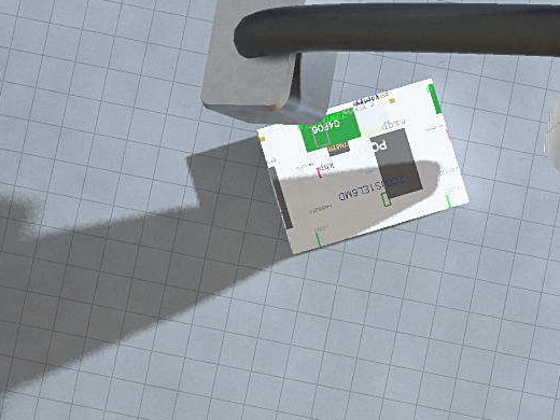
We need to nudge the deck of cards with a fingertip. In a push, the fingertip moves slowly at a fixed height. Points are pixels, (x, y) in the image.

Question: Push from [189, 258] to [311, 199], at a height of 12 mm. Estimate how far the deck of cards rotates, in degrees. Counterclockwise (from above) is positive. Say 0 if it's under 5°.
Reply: 0
